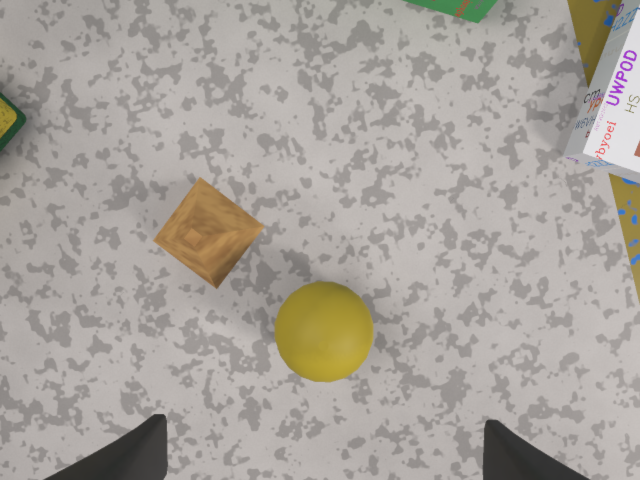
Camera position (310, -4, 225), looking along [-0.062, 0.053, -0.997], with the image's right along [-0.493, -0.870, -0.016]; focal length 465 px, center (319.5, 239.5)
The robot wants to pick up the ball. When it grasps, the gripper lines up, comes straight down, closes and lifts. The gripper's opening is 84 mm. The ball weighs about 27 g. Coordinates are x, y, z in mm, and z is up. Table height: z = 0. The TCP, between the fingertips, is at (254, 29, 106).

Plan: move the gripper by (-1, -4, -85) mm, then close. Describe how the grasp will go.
It's held firmly, and lifts cleanly.

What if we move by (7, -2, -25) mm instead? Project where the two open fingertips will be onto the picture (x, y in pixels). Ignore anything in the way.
(187, 382) and (452, 386)

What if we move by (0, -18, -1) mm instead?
(226, 410) and (543, 415)
